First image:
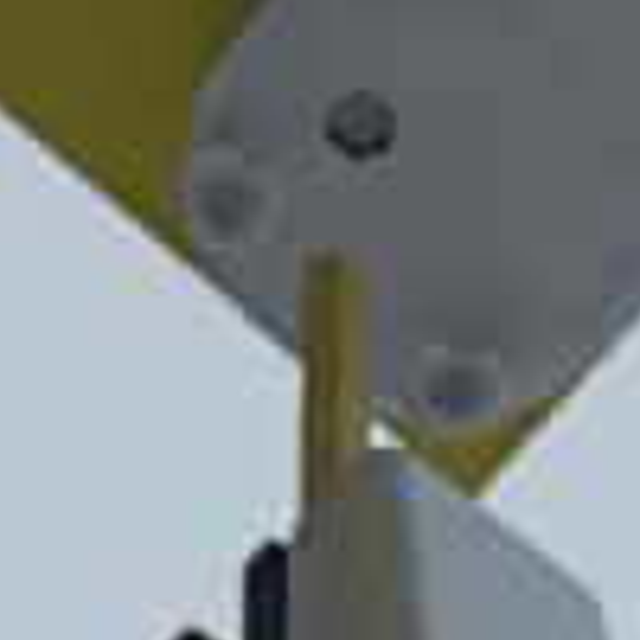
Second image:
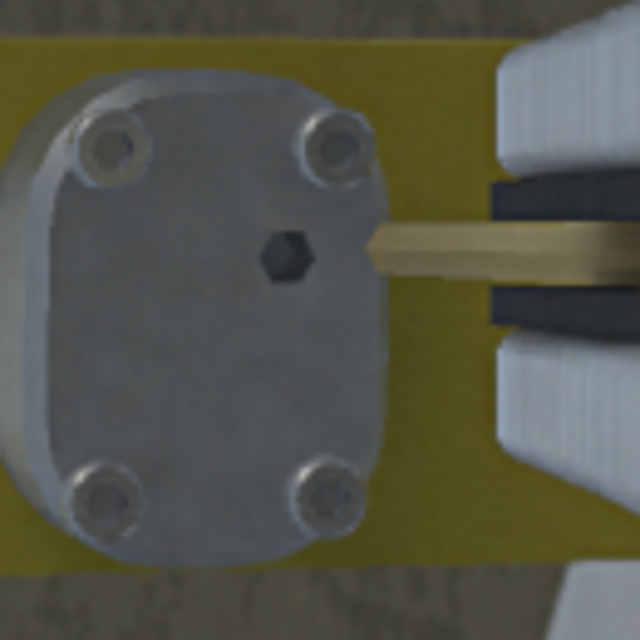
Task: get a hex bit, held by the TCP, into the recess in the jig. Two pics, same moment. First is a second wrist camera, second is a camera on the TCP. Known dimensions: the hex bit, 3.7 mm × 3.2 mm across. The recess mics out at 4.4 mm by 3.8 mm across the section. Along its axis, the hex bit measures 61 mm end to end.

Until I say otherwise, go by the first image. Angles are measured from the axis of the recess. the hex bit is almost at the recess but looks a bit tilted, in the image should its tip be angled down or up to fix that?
its tip should be angled down.
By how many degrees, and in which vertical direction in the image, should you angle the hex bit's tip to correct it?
9.0° down
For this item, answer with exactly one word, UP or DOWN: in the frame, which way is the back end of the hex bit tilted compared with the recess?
DOWN
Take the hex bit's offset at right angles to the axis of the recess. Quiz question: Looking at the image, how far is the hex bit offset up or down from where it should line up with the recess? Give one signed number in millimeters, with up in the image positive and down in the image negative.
-3 mm
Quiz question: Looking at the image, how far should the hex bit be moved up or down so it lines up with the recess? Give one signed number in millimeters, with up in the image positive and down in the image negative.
+3 mm
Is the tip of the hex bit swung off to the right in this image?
No.
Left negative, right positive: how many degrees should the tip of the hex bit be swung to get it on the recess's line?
3.7°
